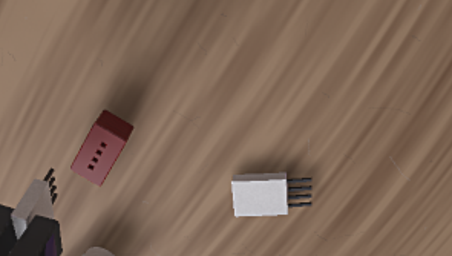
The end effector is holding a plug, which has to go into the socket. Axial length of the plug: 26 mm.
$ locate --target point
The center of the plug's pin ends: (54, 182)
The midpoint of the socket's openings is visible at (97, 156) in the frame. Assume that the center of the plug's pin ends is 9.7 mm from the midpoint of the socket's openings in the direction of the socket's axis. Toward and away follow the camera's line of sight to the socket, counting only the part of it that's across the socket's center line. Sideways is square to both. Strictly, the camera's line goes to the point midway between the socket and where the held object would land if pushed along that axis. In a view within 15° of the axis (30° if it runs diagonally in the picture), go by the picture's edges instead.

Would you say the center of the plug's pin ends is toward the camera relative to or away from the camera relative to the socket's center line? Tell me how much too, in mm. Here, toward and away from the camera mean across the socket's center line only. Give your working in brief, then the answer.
Tip at (54, 182), socket at (97, 156)
Gap along the axis ≈ 9.7 mm
Pushed straight in, it lands at (64, 167)
Its miss has a component of 26.9 px away from the camera
Scale that way ≈ 2.32 px/mm
Offset = 26.9 / 2.32 = 11.6 mm
Answer: away, 11.6 mm
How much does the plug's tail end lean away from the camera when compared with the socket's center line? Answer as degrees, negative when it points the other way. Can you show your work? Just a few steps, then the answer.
Tip at (54, 182)
10 mm back along its center line: (42, 201)
If it were straight, that would be at (42, 199)
The difference has a component of 2.0 px away from the camera
At about 2.26 px/mm, that's 2.0 / 2.26 = 0.9 mm
Its tail end leans asin(0.9 / 10) = 5° that way, so its tip points toward the camera
Answer: 5
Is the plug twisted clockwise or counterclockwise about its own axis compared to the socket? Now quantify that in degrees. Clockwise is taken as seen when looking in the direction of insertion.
counterclockwise, 25°
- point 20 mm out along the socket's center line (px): (77, 189)
